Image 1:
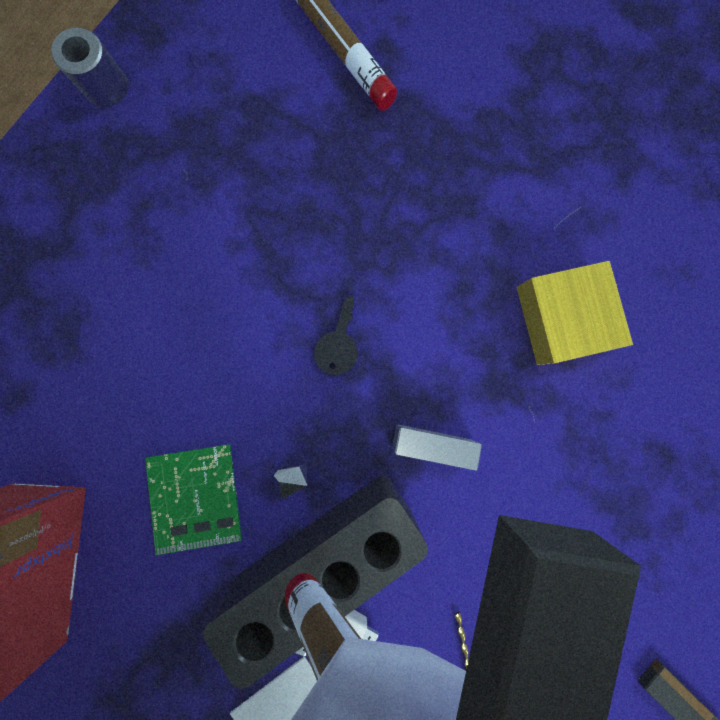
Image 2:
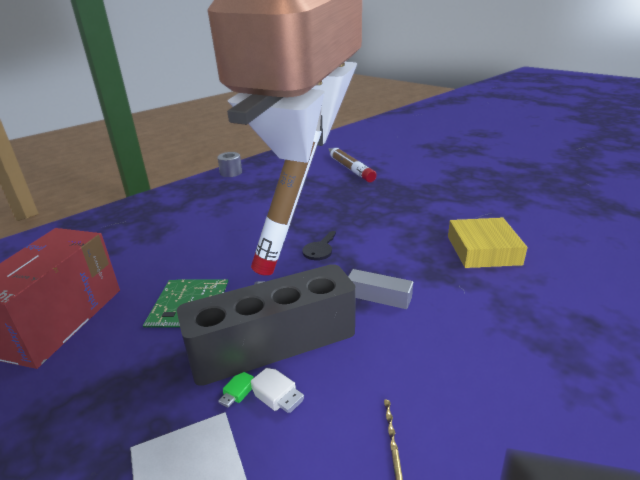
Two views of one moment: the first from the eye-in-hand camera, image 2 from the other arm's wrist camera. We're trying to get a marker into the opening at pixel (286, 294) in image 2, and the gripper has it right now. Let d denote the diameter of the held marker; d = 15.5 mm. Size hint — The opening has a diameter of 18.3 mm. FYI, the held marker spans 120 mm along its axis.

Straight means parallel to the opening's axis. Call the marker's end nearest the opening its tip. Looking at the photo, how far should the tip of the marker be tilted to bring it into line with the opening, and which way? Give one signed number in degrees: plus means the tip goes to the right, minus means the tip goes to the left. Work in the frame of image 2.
23°
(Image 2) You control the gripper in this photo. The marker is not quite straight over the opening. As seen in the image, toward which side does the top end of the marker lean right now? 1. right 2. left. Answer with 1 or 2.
1
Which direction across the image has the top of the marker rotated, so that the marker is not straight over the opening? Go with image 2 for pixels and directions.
Right
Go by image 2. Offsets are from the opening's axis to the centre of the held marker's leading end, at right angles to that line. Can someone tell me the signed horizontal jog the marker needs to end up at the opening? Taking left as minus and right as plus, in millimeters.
+14.4 mm
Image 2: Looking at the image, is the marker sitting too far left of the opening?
Yes
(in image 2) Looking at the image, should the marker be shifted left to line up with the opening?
No
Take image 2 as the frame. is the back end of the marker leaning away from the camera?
yes
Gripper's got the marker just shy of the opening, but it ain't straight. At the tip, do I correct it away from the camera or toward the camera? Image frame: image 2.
Away
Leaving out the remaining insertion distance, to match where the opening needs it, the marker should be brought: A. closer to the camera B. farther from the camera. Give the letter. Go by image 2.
A
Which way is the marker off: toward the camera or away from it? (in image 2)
Away from the camera, 9.9 mm.
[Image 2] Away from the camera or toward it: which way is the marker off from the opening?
away
